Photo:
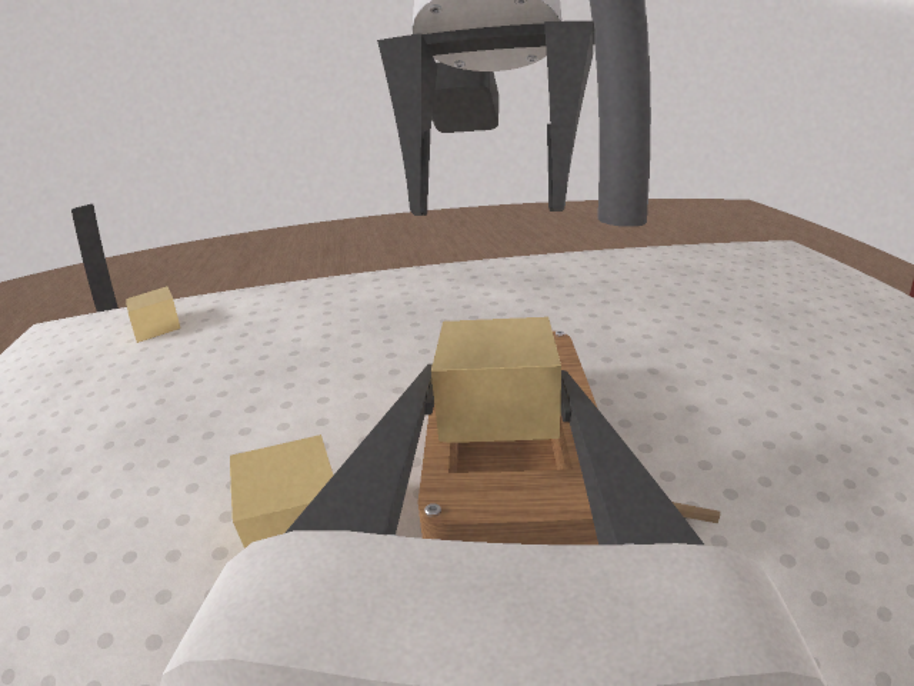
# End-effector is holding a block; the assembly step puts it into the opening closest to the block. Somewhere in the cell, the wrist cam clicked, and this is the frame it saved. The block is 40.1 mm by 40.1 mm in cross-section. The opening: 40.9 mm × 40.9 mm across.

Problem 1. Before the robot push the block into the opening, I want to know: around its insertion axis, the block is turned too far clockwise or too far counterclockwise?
Too far clockwise
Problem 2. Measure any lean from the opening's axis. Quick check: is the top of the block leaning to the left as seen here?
Yes.
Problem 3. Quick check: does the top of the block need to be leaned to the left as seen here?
No.
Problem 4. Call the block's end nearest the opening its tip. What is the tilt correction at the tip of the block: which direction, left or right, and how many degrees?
Left, 2°
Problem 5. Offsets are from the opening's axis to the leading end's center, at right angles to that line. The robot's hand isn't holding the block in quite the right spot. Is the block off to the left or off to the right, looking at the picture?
It's off to the left.
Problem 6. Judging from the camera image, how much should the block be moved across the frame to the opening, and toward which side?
3 mm toward the right
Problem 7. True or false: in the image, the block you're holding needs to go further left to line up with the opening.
False
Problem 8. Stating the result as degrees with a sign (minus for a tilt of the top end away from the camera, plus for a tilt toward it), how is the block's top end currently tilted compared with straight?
-2°
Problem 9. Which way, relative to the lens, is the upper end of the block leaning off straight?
Away from the lens
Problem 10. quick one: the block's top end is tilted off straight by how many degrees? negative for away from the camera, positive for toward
-2°
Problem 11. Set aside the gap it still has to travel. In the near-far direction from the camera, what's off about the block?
It's too near the camera.
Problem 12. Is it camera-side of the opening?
Yes.
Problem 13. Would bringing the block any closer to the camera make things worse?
Yes
